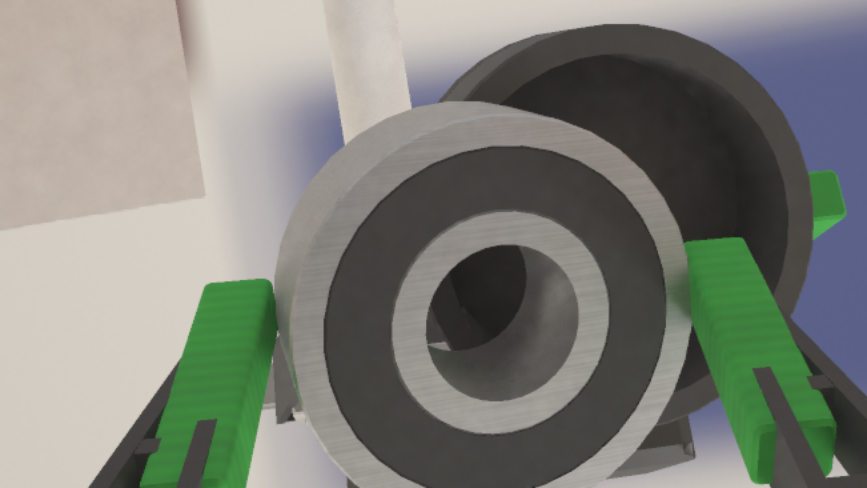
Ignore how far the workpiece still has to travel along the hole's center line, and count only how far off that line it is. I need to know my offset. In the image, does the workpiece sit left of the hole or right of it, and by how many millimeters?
Left of it, 22.1 mm
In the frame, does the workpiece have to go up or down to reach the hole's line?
It has to go up in the frame.
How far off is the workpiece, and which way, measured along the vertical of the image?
5.5 mm toward the bottom
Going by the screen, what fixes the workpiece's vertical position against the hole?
Bring it higher
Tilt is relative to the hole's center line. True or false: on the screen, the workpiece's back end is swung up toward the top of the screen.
False
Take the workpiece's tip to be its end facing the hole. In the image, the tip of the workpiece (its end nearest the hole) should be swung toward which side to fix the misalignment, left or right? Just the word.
right
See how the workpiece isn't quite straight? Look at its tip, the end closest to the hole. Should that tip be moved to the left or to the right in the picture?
Right
